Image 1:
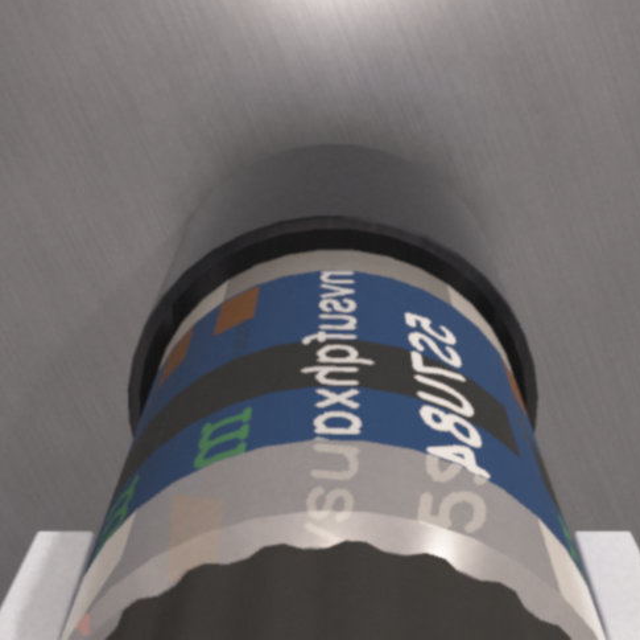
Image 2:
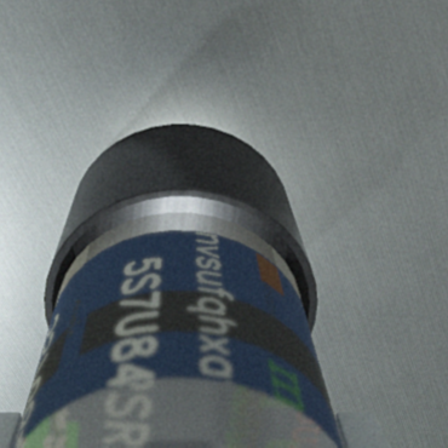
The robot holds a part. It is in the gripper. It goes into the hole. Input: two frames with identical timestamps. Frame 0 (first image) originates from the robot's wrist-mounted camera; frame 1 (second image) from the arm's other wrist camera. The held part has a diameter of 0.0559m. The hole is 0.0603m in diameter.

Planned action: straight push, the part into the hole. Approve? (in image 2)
Yes. It's lined up and straight, so slide it straight in.
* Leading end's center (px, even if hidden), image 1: x=334, y=414
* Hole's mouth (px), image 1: x=332, y=410
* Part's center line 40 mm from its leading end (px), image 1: x=333, y=602
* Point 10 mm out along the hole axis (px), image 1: x=332, y=447
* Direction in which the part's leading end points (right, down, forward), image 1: [0.00, -0.26, 0.97]
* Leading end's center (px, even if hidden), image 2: x=179, y=314
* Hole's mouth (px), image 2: x=180, y=311
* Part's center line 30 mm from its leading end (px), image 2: x=178, y=413
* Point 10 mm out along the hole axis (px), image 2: x=180, y=339
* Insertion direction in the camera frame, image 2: [0.00, -0.39, 0.92]
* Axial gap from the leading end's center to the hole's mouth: 1.0 mm
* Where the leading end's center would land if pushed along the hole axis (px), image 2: x=179, y=311
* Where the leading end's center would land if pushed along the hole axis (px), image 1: x=334, y=410
